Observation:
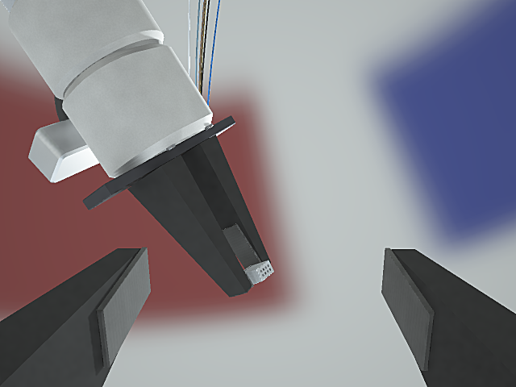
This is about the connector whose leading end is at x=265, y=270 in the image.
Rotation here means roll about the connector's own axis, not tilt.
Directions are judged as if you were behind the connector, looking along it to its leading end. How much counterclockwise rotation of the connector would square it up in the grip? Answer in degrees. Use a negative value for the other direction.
-9.0
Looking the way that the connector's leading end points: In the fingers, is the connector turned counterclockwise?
Yes
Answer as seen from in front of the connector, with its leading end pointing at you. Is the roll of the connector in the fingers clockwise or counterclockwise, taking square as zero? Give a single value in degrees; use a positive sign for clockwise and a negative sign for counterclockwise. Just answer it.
9.0
